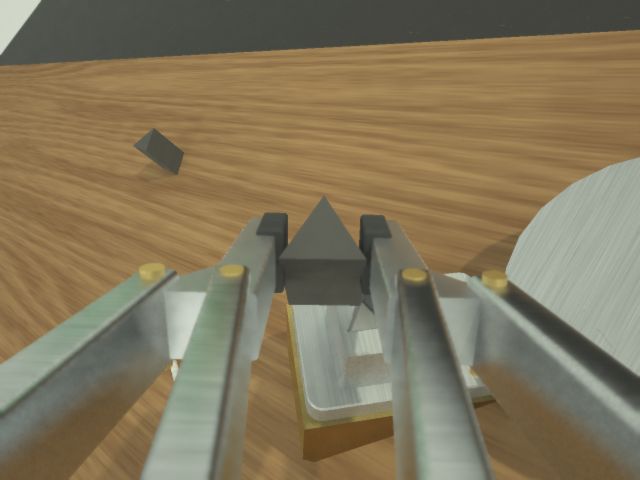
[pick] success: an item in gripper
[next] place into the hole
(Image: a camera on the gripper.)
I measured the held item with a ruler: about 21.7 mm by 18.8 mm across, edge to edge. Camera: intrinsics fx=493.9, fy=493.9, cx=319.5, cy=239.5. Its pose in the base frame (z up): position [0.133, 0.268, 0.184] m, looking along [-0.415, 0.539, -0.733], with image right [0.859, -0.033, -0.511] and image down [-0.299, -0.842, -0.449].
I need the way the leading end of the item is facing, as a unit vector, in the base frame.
[-0.49, 0.07, -0.87]
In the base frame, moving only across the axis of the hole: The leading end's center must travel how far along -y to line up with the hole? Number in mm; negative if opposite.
1.3
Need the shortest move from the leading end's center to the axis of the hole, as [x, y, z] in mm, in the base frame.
[14.7, -1.3, -9.5]
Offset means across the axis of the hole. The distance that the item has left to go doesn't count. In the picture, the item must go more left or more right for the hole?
More right
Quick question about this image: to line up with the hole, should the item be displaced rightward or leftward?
It should be displaced rightward.
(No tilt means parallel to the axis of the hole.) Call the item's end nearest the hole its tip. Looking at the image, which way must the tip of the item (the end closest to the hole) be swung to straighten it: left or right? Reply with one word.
left
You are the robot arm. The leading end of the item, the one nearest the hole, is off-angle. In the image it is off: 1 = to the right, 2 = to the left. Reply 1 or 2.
1
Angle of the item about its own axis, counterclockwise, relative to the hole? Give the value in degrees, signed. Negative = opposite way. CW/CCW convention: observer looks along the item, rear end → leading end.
-11
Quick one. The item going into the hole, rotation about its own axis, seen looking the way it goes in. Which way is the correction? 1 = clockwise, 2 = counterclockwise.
2
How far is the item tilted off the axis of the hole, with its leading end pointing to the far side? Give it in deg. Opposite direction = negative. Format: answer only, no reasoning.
10
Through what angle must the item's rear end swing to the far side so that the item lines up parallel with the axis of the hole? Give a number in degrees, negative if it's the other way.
10
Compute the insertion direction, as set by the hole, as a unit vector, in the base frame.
[-0.55, -0.08, -0.83]
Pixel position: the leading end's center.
[324, 286]
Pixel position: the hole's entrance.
[376, 309]
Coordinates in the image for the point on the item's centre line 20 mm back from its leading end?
[323, 257]
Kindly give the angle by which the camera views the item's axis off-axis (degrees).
23
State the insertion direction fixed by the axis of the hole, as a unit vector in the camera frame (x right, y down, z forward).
[-0.04, 0.61, 0.79]
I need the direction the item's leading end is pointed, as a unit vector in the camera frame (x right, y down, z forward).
[0.02, 0.47, 0.88]
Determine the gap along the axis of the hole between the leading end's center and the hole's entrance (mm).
12.4
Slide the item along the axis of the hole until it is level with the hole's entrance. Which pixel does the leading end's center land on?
[323, 306]
